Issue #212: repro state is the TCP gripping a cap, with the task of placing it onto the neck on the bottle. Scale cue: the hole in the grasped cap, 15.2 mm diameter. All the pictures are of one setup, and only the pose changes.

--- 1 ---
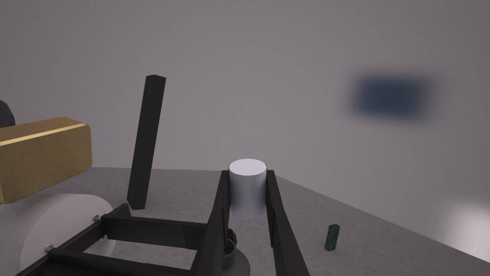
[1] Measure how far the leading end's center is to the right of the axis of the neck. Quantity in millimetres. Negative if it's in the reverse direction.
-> 10

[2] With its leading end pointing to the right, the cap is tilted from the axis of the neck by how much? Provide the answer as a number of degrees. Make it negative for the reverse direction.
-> 8
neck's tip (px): (223, 246)
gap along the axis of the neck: 24 mm

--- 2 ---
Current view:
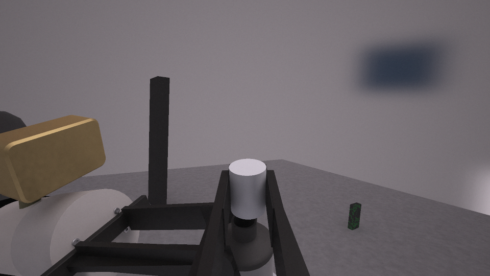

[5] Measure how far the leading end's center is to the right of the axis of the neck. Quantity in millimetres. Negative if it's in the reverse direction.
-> 2

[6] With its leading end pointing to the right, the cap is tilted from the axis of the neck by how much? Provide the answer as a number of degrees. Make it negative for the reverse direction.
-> 0
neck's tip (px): (244, 220)
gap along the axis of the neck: 8 mm

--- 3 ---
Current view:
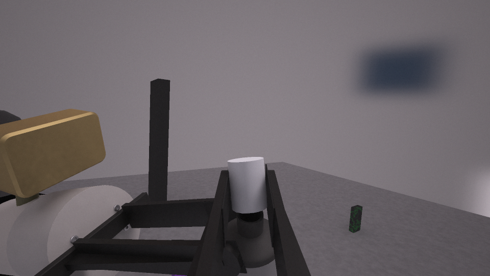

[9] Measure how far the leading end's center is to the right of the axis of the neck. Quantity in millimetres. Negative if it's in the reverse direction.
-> 0

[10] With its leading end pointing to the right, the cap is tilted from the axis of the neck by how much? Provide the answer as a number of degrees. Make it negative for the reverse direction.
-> 5
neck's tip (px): (250, 214)
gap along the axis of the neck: 4 mm
